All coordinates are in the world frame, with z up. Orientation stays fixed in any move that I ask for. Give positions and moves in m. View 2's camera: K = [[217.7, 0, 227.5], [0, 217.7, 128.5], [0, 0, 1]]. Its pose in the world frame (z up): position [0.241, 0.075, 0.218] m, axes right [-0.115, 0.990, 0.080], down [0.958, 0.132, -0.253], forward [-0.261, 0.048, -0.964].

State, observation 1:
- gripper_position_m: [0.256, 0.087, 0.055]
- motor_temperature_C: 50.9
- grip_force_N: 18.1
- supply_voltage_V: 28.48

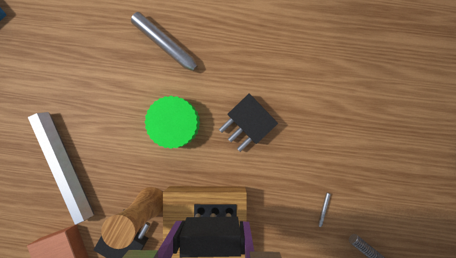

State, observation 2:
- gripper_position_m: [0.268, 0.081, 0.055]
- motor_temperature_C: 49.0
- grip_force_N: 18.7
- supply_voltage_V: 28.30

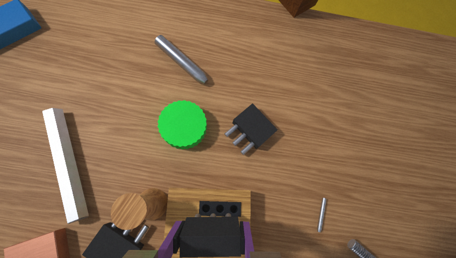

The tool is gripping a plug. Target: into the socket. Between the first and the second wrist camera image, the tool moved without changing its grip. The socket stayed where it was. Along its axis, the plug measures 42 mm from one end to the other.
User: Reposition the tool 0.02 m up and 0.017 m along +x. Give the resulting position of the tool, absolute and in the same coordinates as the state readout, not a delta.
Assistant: [0.285, 0.081, 0.075]

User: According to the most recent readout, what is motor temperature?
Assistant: 49.0 C

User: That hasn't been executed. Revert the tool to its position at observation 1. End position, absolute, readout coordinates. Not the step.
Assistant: [0.256, 0.087, 0.055]
